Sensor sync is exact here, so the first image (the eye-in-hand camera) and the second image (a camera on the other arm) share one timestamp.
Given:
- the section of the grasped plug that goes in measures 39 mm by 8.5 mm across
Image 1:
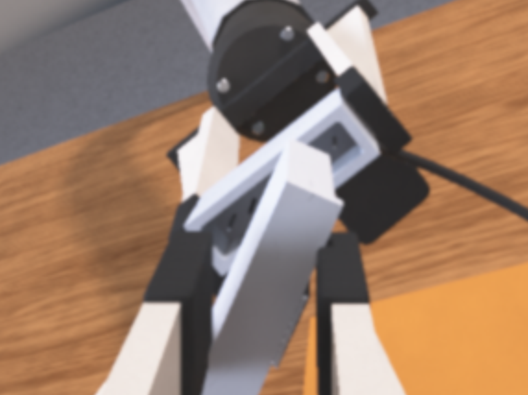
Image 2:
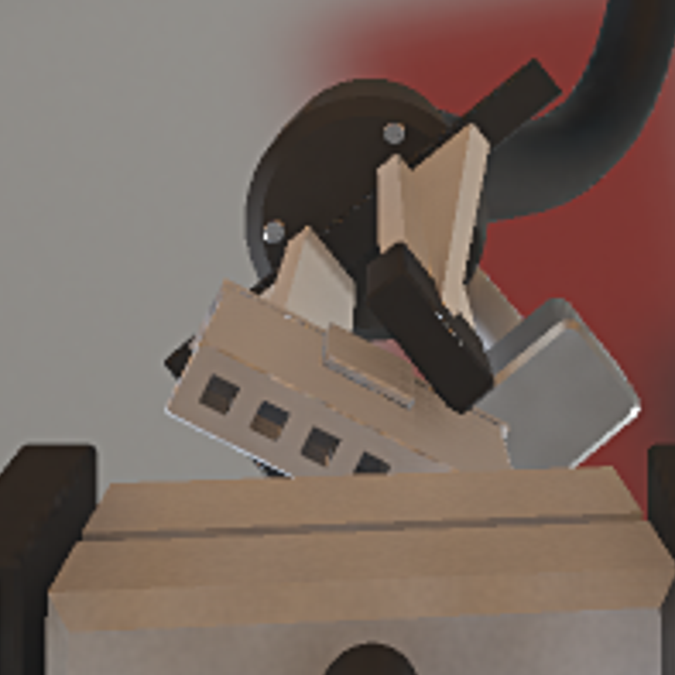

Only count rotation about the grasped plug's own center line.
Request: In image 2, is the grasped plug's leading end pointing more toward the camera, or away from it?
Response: Toward
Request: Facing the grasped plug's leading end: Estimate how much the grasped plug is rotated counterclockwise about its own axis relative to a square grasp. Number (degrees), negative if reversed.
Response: 24
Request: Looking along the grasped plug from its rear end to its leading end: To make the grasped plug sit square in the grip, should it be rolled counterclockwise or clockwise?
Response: Counterclockwise
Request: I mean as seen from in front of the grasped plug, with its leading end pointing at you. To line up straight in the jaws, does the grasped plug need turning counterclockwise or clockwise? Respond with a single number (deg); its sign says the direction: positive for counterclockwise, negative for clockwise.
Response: -24
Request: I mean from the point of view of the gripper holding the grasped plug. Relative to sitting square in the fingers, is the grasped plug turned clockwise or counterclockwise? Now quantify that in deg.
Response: Clockwise, 24°
